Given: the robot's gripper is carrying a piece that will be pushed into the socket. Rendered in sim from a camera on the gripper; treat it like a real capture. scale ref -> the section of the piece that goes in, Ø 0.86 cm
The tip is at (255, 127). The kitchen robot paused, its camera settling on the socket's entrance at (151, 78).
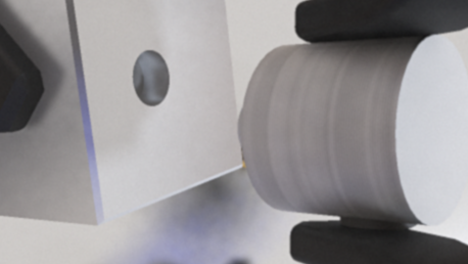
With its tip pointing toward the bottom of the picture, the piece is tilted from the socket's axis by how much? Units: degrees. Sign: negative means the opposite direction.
-1
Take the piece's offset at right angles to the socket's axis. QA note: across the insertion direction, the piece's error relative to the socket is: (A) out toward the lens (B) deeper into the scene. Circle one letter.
A
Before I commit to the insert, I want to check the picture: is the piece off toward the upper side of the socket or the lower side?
It's off toward the lower side in the picture.
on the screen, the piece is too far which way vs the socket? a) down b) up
a
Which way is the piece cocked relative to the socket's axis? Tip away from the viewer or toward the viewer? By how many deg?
away, 3 degrees
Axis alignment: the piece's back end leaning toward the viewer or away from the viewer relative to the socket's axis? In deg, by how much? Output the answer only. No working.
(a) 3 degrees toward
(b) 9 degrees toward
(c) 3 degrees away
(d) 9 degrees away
a
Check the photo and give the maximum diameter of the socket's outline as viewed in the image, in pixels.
57 px
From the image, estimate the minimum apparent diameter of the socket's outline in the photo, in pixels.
37 px
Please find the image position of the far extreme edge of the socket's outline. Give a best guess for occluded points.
(169, 78)
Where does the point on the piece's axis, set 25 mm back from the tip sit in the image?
(428, 130)
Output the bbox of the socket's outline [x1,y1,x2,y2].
[132, 49, 169, 106]
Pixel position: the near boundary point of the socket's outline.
(132, 78)
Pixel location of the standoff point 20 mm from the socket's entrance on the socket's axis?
(254, 72)
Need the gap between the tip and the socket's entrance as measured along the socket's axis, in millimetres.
23.8 mm
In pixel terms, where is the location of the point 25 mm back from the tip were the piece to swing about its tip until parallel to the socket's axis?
(432, 126)
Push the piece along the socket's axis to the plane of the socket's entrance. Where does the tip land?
(128, 128)
